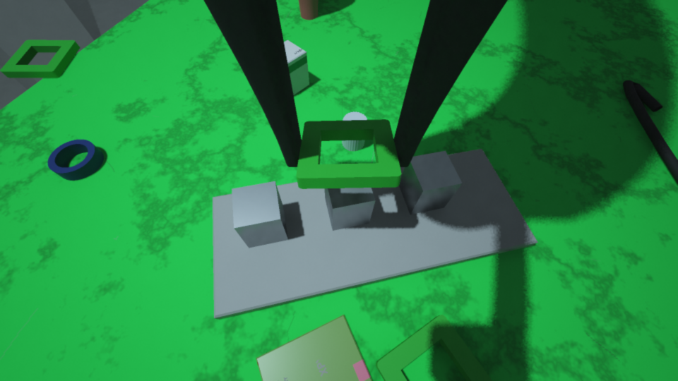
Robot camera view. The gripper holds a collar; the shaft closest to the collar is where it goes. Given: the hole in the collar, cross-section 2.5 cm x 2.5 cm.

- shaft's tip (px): (348, 186)
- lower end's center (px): (347, 156)
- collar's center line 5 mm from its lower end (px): (347, 147)
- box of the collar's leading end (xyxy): [297, 130, 400, 189]
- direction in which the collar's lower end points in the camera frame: [0.03, 0.70, 0.71]
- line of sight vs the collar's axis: 52°
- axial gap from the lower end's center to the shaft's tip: 21 mm
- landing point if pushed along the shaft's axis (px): (345, 180)
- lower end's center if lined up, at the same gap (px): (351, 162)
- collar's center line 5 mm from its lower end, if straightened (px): (348, 149)
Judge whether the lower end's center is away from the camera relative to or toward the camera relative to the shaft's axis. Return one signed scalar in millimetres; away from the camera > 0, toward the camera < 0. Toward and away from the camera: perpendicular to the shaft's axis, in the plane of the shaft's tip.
+3
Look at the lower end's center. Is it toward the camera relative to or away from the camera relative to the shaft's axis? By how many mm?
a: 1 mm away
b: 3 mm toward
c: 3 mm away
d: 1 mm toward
c
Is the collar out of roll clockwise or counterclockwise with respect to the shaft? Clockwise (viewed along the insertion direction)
clockwise
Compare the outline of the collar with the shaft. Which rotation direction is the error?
Clockwise
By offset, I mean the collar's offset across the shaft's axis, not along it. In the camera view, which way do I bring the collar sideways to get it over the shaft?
To the right
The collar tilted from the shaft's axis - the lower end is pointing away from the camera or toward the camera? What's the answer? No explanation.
toward
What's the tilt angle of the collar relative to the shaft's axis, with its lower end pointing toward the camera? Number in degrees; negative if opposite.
+14
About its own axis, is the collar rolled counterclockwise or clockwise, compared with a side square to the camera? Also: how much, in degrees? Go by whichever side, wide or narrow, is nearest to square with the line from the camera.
counterclockwise, 1°
